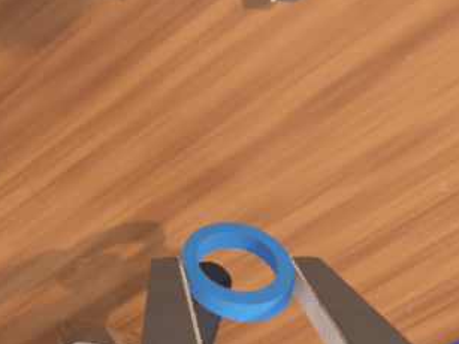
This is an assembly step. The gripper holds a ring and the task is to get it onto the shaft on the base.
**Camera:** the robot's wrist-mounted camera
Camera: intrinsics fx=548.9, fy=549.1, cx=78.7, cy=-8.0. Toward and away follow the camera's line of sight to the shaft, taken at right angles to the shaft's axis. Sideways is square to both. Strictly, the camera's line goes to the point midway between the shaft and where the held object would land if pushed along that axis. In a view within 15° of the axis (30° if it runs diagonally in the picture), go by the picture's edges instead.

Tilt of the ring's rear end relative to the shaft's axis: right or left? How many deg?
Left, 12°
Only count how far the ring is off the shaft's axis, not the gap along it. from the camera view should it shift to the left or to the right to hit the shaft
to the left
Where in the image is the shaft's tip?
[213, 274]
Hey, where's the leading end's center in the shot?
[236, 276]
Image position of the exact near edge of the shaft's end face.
[209, 284]
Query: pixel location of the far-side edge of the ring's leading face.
[245, 240]
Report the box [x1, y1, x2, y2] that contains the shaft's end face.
[197, 261, 229, 287]
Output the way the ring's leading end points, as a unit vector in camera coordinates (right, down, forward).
[0.06, 0.95, 0.29]
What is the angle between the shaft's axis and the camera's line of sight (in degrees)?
49°
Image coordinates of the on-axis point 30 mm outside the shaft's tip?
[248, 154]
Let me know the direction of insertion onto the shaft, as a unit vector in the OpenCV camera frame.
[-0.16, 0.94, 0.31]
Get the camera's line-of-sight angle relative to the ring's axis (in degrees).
46°
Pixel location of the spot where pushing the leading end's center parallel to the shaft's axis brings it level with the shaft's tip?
[233, 285]
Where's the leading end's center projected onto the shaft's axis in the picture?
[216, 264]
